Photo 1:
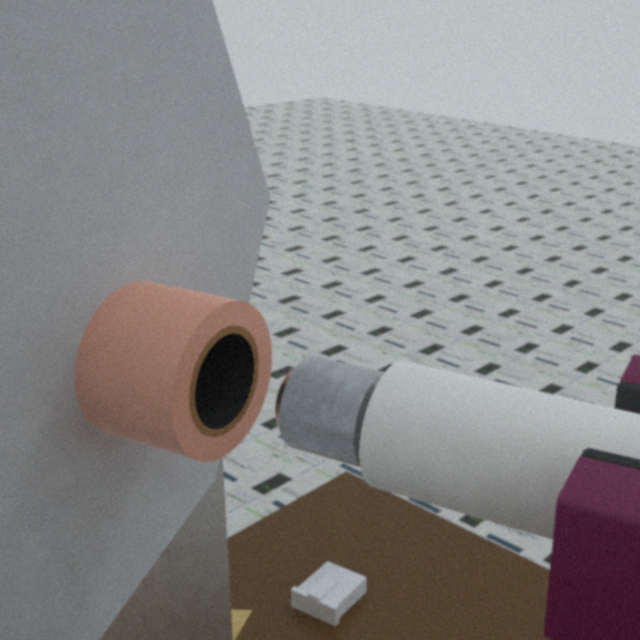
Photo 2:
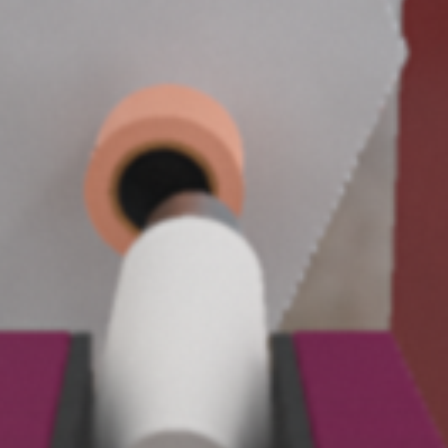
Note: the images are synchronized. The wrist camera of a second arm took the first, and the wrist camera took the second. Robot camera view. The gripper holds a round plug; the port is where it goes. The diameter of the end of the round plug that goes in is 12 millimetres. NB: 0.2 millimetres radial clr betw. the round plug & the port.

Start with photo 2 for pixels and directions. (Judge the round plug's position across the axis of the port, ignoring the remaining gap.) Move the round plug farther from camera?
No
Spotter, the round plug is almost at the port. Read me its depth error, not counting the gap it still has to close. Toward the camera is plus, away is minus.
-2.1 mm
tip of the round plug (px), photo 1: [293, 398]
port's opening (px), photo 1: [225, 381]
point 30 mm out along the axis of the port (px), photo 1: [442, 436]
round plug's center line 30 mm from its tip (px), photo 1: [514, 456]
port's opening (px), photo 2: [163, 192]
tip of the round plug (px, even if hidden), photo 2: [194, 233]
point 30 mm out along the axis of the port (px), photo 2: [148, 297]
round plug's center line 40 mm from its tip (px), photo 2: [182, 416]
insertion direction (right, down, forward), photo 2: [0.04, -0.18, 0.98]
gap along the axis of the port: 7.4 mm
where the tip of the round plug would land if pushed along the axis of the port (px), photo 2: [195, 211]
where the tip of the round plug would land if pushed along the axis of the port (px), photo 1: [245, 386]
